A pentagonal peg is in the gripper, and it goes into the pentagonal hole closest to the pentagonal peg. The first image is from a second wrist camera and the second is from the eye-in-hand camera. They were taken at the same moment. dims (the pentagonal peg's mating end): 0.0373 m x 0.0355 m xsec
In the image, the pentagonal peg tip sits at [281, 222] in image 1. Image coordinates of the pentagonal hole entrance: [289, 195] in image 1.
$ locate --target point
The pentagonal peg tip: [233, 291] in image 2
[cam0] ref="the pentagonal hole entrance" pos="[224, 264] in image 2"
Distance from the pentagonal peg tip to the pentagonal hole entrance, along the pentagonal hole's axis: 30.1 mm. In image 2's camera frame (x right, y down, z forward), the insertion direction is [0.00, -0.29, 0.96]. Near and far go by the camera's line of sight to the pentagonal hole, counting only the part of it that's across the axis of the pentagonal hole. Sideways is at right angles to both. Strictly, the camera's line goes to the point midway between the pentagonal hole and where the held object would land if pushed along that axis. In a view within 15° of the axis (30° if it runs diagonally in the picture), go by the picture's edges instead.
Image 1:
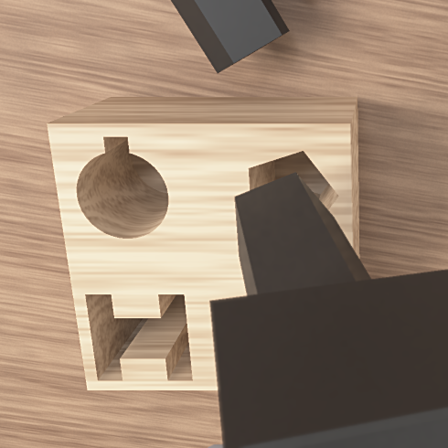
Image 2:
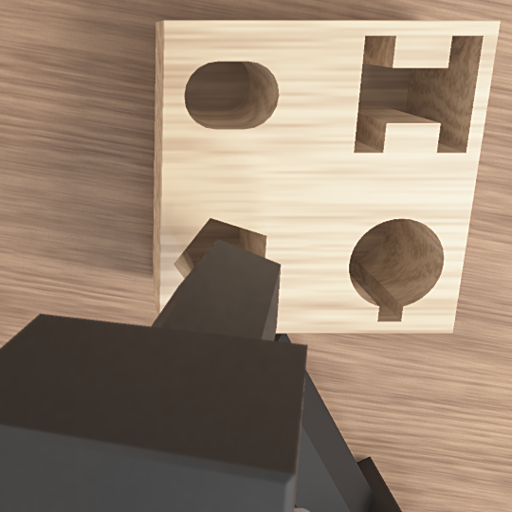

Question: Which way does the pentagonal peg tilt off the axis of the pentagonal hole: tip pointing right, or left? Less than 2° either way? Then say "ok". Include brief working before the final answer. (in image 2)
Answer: Tip at [233, 291]
50 mm back along its center line: [208, 347]
If it were straight, that would be at [259, 356]
The difference has a component of 44.0 px left
At about 3.54 px/mm, that's 44.0 / 3.54 = 12.4 mm
Its tail end leans asin(12.4 / 50) = 14° that way, so its tip points right
Final answer: Right
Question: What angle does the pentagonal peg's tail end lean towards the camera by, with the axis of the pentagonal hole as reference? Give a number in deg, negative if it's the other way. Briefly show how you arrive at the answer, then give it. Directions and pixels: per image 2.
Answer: Tip at [233, 291]
50 mm back along its center line: [208, 347]
If it were straight, that would be at [259, 356]
The difference has a component of 23.1 px closer to the camera
At about 3.2 px/mm, that's 23.1 / 3.2 = 7.2 mm
Its tail end leans asin(7.2 / 50) = 8° that way, so its tip points farther from the camera
Final answer: 8
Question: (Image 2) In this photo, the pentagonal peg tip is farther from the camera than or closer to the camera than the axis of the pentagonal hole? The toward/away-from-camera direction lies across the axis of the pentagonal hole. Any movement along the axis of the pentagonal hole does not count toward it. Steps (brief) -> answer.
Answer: Image 2: tip at [233, 291], pentagonal hole at [224, 264]
Image 1: tip at [281, 222], pentagonal hole at [289, 195]
Let g be the gap along the axis, d the offset away from image 2's camera, and s the offset to the right in image 2
s ≈ -0.8 mm
In image 2 it looks 10.0 mm out along the axis: 0.35 g + 0.94 d = 10.0
In image 1 it looks 10.0 mm out along the axis: 0.34 g - 0.62 d + 0.71 s = 10.0
Solving: g = 30.1 mm, d = -0.6 mm
Final answer: Closer
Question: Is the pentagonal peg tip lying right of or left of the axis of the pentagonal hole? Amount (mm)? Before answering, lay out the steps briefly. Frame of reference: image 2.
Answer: Tip at [233, 291], pentagonal hole at [224, 264]
Gap along the axis ≈ 30.1 mm
Pushed straight in, it lands at [221, 263]
Its miss has a component of 2.2 px left
Scale that way ≈ 2.56 px/mm
Offset = 2.2 / 2.56 = 0.9 mm
Final answer: Left, 0.9 mm
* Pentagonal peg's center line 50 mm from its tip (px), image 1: [305, 284]
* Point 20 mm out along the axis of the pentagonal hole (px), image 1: [282, 212]
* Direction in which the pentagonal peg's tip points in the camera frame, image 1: [-0.29, -0.31, 0.91]
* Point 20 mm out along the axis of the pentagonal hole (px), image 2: [231, 282]
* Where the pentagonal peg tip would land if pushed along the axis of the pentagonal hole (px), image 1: [292, 196]
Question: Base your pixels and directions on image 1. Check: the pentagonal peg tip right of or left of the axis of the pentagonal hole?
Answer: Right
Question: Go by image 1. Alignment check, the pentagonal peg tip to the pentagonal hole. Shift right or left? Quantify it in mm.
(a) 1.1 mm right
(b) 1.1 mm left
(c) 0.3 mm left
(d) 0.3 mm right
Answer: b
